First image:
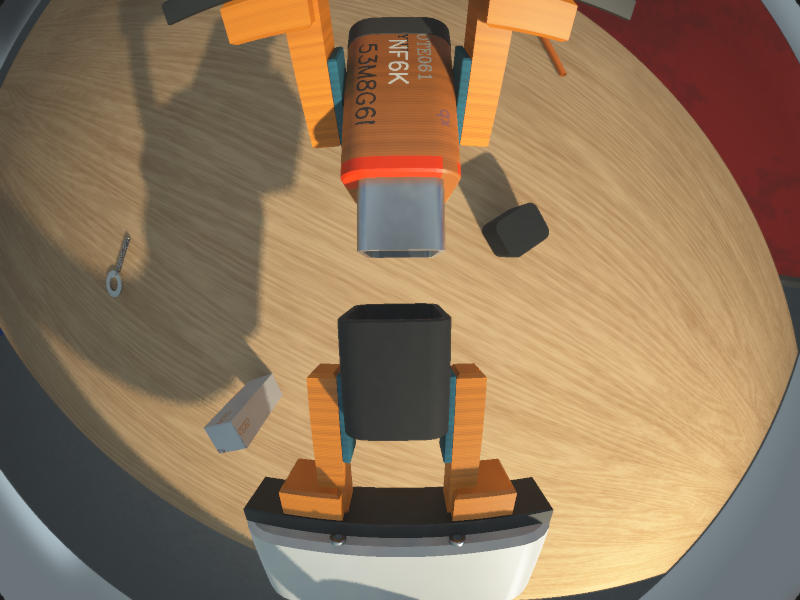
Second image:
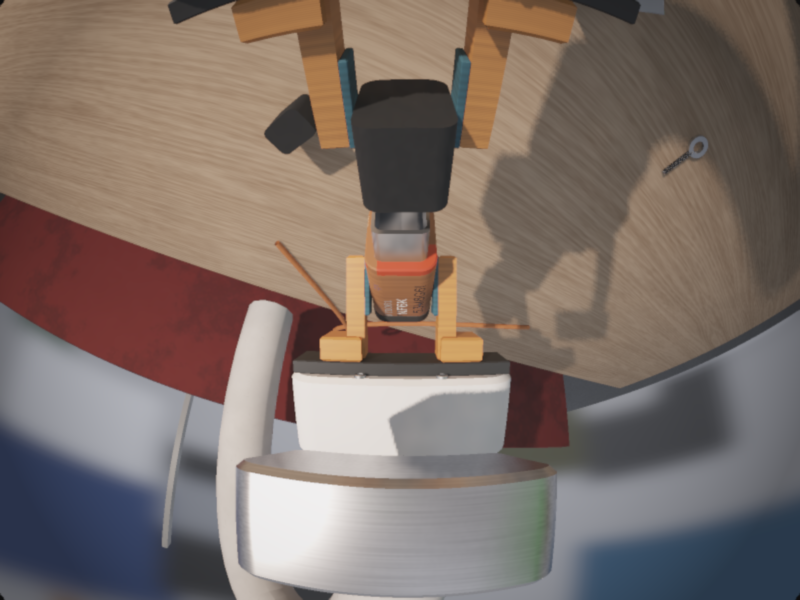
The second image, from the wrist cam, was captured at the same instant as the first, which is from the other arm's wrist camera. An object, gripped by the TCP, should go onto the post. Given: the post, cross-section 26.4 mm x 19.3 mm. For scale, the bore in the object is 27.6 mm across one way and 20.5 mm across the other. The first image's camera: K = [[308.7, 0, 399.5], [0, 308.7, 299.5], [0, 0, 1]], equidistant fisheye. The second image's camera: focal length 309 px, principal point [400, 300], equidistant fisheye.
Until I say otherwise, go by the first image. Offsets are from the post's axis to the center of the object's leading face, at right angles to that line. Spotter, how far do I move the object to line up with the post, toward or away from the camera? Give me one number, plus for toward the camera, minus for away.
-1.9 mm
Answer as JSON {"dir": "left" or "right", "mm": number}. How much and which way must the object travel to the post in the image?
{"dir": "right", "mm": 1.6}
